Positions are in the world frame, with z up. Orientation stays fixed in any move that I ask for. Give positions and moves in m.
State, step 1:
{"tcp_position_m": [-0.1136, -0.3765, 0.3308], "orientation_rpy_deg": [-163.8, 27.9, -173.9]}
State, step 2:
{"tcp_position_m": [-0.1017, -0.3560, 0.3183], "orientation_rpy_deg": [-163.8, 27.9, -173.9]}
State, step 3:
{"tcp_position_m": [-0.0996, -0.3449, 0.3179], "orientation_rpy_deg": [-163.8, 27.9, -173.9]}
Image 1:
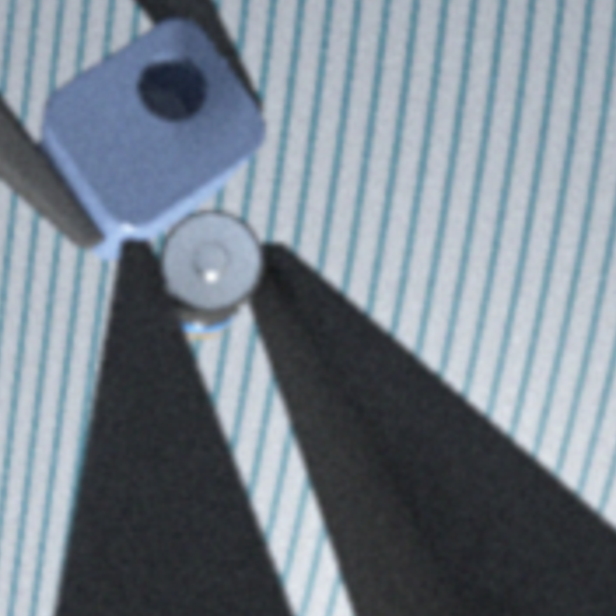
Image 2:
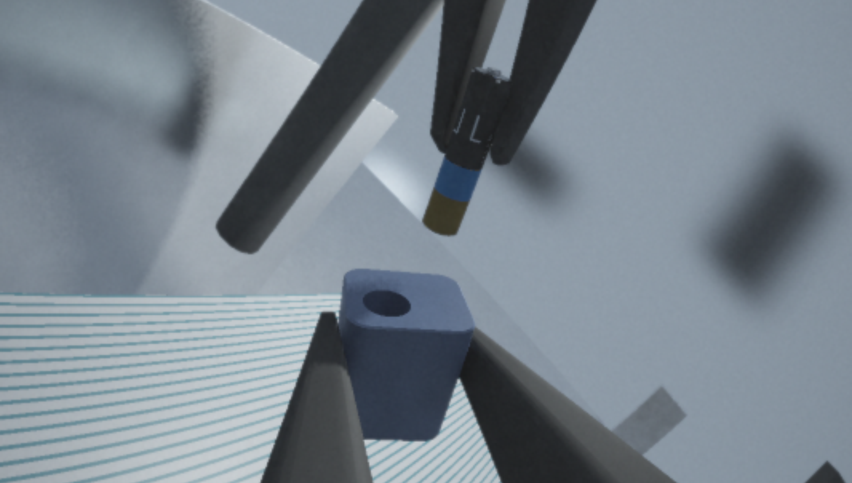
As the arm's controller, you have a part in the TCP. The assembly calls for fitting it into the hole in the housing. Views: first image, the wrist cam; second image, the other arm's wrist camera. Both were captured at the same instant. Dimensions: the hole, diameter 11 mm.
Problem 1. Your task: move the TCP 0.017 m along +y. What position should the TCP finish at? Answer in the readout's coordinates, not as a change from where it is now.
[-0.0996, -0.3279, 0.3179]
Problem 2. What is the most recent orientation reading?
[-163.8, 27.9, -173.9]
